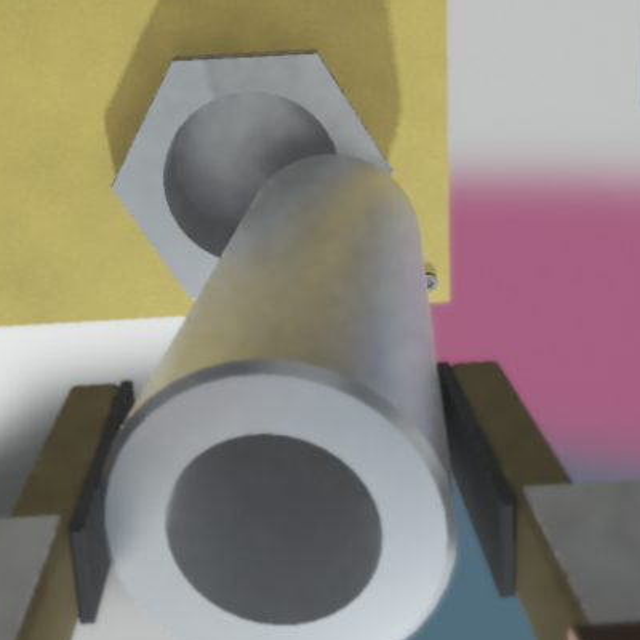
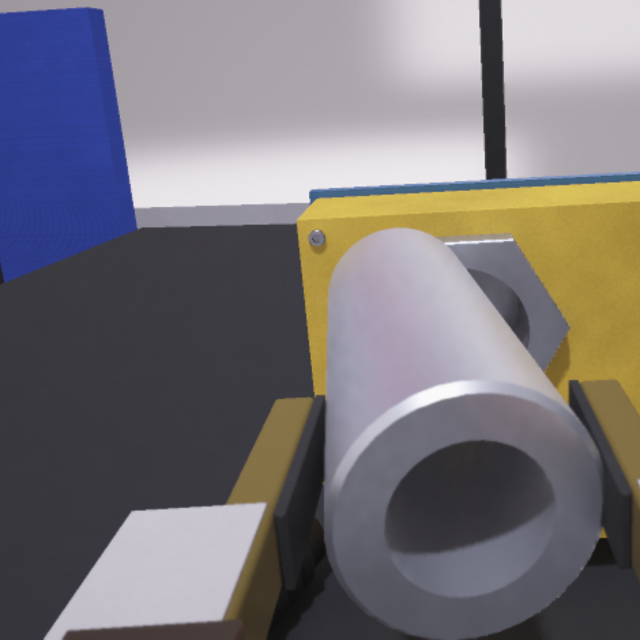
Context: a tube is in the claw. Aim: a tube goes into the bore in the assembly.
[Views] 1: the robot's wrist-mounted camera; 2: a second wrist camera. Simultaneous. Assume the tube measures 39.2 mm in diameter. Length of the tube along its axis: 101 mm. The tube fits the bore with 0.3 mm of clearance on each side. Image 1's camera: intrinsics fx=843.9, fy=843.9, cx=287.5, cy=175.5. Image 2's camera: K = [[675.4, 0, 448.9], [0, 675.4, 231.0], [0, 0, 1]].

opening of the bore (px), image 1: [252, 179]
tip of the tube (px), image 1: [331, 240]
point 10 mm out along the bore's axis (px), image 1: [251, 190]
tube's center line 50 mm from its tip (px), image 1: [312, 333]
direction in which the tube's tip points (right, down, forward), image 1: [0.11, -0.24, 0.97]
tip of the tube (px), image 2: [399, 296]
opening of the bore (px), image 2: [461, 334]
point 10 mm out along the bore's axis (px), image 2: [463, 348]
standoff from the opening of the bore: 4.0 mm
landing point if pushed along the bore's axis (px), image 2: [399, 292]
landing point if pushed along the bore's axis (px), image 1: [330, 235]
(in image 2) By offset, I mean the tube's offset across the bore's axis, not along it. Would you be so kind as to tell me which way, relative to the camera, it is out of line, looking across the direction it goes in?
Toward the camera
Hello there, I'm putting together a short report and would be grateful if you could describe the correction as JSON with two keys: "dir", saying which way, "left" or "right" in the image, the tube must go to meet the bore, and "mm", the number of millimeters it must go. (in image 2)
{"dir": "right", "mm": 17.7}
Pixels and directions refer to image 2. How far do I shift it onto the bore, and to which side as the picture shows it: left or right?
17.7 mm to the right
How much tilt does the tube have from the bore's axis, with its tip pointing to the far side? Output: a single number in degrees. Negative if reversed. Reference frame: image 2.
1
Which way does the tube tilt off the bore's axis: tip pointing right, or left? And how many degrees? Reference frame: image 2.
left, 8°
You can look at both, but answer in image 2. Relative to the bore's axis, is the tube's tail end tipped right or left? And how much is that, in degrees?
right, 8°
